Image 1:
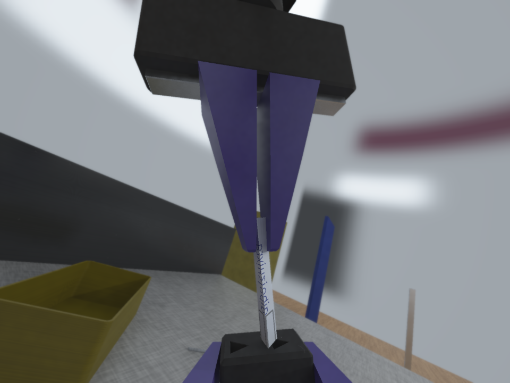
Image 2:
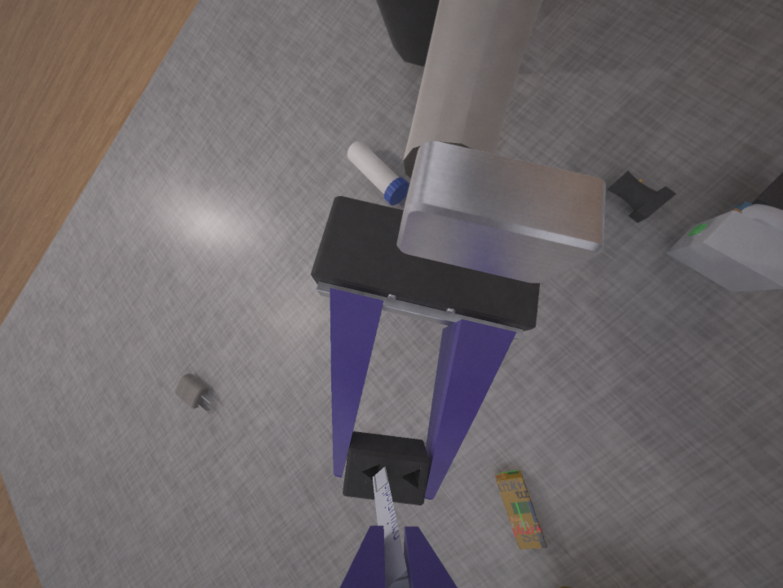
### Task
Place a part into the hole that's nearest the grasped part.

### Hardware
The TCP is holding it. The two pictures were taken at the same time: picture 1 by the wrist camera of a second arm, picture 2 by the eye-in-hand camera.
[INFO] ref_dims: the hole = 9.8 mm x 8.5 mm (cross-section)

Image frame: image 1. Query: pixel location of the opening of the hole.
[277, 342]
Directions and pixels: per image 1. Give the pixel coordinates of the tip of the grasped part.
[268, 341]
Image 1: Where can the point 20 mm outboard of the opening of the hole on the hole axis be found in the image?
[274, 296]
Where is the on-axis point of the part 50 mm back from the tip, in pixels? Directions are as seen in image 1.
[259, 235]
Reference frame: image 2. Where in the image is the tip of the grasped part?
[381, 475]
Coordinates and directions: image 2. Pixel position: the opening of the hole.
[373, 473]
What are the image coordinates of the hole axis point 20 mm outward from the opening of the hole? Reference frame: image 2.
[372, 503]
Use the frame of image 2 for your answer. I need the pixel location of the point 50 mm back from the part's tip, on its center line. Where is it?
[396, 561]
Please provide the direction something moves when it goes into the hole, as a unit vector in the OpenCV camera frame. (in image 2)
[-0.01, 0.00, 1.00]
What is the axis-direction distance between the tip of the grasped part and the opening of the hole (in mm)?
0.8 mm
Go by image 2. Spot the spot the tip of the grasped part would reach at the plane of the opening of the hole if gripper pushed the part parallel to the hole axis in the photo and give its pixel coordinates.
[381, 474]
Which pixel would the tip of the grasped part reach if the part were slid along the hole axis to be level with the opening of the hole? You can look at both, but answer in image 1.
[268, 343]
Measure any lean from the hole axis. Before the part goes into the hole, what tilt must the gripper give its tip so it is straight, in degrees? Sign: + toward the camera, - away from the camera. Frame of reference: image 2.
+6°
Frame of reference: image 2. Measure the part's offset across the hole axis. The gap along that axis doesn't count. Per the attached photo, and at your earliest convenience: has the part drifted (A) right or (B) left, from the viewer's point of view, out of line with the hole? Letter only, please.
A
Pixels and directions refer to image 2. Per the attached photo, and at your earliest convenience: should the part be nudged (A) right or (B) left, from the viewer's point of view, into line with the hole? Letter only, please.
B
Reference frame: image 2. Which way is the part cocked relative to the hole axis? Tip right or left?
Left
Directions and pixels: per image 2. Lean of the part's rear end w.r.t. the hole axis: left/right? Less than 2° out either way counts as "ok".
Right
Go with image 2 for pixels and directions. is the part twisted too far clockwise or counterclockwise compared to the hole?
counterclockwise
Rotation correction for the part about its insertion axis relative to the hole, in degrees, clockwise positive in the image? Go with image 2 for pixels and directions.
+15
